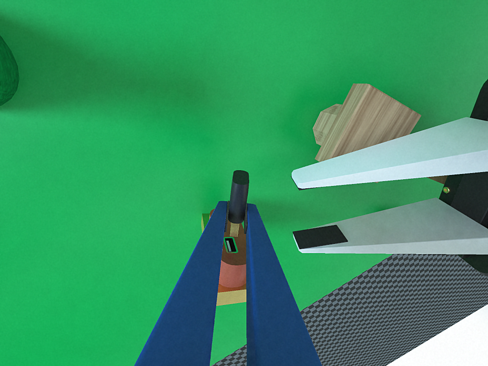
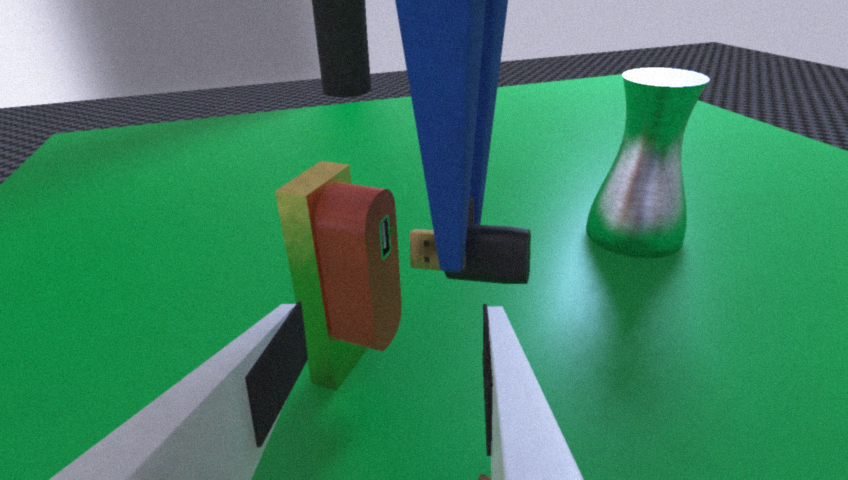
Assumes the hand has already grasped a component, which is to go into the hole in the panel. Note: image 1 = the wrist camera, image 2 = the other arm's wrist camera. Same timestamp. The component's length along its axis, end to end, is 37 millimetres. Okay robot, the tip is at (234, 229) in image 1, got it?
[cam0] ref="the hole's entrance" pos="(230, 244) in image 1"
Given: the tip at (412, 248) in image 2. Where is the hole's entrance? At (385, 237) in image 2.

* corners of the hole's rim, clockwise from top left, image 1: (224, 238), (232, 237), (236, 251), (228, 252)
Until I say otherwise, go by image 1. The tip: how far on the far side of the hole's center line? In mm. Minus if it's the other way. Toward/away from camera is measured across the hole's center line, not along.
2
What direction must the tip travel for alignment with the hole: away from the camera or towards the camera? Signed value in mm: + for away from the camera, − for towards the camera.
-2
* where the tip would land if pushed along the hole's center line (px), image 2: (383, 243)
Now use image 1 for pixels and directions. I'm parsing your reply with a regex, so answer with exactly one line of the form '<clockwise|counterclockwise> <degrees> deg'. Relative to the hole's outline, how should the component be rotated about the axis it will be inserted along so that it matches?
counterclockwise 14 deg
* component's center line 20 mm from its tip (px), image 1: (237, 203)
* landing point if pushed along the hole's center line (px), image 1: (231, 242)
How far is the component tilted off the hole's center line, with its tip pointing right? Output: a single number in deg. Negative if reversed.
2
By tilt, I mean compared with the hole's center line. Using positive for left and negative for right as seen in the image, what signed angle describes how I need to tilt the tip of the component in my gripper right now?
2°
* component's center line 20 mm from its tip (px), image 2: (472, 252)
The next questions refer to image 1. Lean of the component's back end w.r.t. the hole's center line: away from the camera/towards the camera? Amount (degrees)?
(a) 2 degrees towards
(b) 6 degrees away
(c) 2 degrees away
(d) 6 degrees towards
d
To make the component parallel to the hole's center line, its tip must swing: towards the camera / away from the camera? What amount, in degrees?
6 degrees towards
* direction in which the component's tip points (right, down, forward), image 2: [-0.94, -0.06, 0.33]
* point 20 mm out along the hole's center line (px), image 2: (442, 247)
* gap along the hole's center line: 10 mm
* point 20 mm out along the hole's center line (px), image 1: (235, 218)
